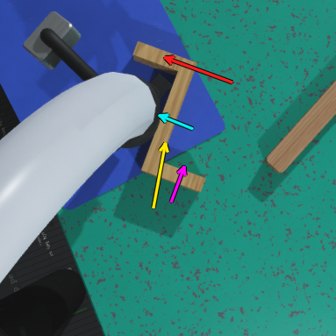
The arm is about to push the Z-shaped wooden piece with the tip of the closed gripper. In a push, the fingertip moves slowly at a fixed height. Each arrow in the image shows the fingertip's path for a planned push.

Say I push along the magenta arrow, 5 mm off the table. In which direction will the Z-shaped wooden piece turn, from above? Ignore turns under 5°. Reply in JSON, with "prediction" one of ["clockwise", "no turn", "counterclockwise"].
{"prediction": "counterclockwise"}
